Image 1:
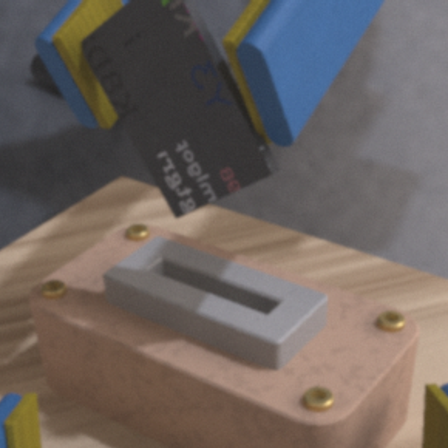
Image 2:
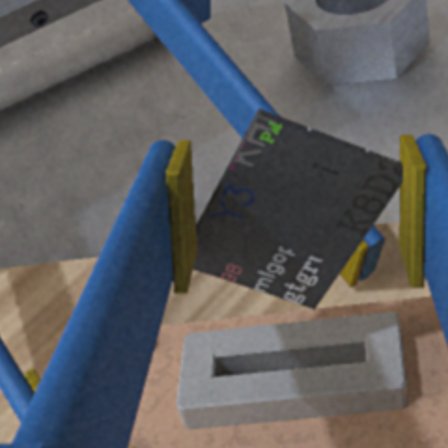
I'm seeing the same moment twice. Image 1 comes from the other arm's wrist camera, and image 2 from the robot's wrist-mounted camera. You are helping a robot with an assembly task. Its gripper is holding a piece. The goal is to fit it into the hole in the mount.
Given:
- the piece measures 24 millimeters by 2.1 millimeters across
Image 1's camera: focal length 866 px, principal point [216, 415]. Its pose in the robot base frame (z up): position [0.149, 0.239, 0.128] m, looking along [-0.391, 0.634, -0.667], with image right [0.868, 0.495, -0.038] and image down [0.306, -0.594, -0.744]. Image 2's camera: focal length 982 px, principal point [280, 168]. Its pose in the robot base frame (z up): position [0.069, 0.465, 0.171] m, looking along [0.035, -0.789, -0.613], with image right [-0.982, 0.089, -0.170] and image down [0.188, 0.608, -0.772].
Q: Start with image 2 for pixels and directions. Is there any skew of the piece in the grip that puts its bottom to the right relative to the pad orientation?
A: No
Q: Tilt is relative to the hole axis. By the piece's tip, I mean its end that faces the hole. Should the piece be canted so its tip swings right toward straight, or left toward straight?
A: Right
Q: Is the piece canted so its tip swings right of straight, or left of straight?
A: Left
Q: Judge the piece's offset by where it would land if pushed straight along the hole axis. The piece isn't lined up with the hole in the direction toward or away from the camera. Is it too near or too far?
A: Too far
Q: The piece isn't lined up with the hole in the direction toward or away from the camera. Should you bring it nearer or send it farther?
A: Nearer
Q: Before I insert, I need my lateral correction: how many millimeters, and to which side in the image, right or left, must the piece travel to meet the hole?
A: 3.6 mm, right
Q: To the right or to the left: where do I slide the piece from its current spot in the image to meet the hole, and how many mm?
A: To the right, 3.6 mm
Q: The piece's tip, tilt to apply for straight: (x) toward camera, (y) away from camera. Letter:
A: x
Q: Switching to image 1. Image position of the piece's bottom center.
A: [225, 195]
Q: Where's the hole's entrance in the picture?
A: [212, 284]
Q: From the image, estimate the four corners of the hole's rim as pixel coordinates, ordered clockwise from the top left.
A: [147, 268], [162, 257], [281, 300], [267, 313]
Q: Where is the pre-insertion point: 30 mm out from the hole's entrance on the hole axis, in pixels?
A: [204, 122]
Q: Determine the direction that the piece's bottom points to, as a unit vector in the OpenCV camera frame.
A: [0.49, 0.82, 0.30]
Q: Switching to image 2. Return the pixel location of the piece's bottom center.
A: [247, 283]
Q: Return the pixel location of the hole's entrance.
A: [289, 357]
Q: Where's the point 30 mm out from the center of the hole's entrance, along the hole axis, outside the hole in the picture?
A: [257, 230]
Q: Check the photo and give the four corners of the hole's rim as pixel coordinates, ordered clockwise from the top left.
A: [215, 355], [364, 340], [366, 360], [213, 375]
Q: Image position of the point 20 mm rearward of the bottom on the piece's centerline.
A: [300, 198]
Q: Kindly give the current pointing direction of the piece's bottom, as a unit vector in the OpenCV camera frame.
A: [-0.41, 0.71, 0.57]
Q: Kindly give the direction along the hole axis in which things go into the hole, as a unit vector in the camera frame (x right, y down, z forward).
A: [0.17, 0.77, 0.61]
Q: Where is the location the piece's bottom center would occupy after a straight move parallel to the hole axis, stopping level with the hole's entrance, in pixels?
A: [267, 358]
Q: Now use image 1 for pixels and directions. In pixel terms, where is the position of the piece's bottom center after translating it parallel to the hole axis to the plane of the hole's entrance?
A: [228, 291]
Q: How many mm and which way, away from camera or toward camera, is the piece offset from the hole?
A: 2.5 mm toward the camera.
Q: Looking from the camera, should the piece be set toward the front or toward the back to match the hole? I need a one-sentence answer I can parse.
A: It should be set toward the back.
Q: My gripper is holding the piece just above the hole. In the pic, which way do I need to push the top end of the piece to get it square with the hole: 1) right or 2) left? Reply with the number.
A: 1
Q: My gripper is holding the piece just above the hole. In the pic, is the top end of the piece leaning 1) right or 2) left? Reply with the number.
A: 2
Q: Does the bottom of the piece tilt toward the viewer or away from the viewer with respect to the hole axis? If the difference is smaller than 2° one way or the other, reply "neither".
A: Toward
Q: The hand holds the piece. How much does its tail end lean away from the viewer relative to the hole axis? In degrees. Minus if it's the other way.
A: +22.1
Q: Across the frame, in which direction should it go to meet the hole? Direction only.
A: left
